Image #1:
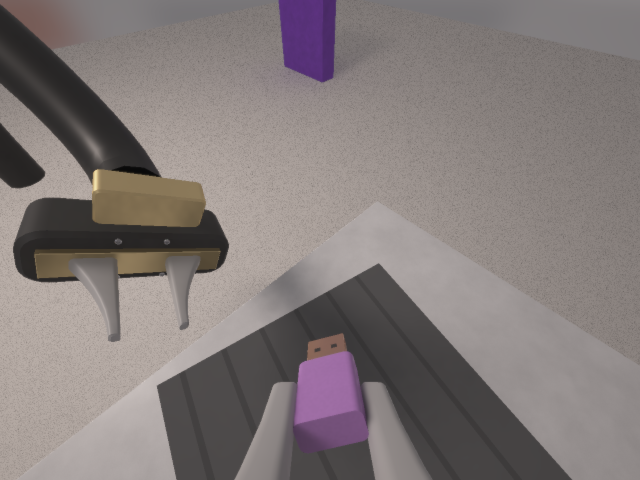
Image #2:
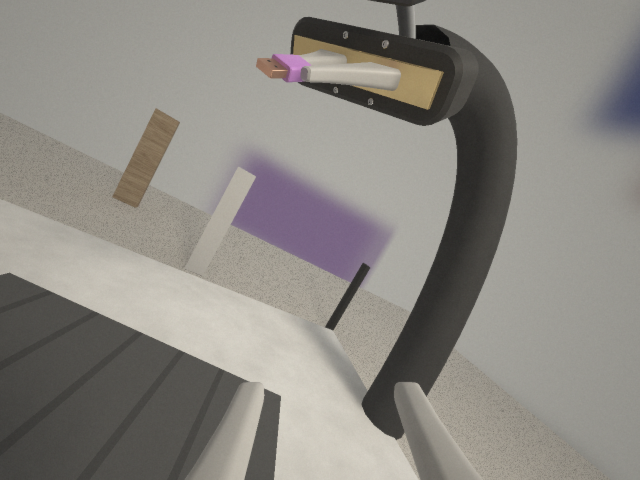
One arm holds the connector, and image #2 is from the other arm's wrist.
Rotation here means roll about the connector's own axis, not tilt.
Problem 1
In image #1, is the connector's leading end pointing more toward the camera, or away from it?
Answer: Away

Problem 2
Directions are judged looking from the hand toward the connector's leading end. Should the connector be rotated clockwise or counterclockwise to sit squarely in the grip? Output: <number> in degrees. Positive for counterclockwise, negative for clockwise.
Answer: -16

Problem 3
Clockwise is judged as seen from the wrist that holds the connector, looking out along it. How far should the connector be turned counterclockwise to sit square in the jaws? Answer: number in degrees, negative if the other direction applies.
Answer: -16

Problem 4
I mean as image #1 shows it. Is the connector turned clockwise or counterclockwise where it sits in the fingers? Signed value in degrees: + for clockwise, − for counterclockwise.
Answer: -16

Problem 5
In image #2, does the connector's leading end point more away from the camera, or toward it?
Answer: Toward
